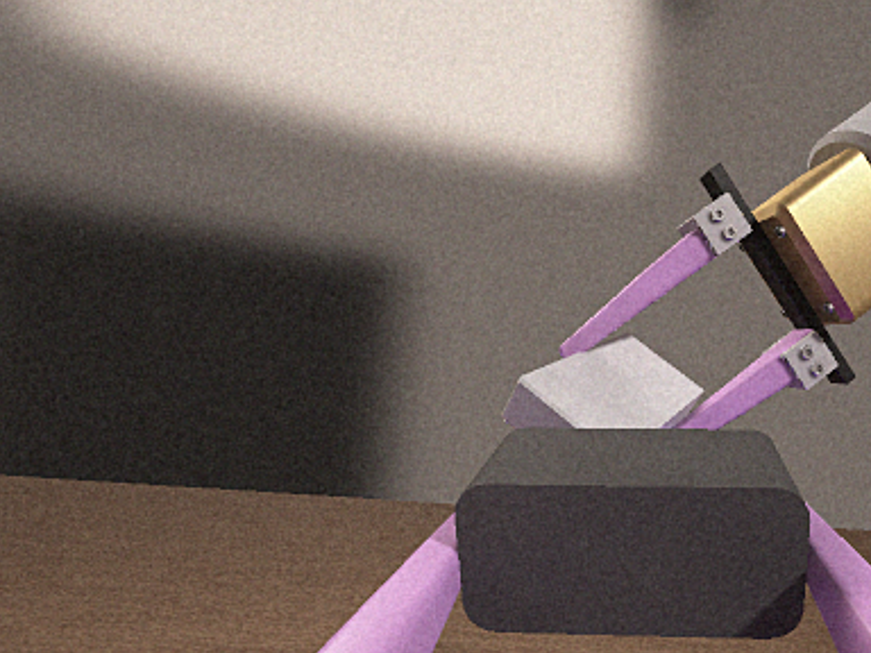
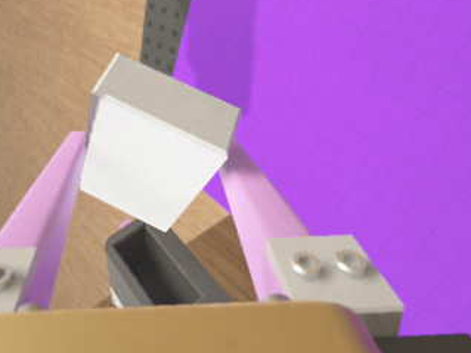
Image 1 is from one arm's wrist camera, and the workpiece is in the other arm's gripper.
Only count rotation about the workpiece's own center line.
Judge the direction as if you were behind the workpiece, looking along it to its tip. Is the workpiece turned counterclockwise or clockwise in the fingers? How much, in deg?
Clockwise, 25 degrees

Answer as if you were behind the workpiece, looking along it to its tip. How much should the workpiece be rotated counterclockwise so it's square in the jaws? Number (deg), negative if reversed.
25

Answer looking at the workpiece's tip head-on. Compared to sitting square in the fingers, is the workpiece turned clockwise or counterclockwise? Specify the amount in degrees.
Counterclockwise, 25 degrees

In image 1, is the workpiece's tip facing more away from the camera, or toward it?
Toward

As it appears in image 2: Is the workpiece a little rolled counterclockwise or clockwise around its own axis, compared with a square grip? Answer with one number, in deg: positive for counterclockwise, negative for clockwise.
-25
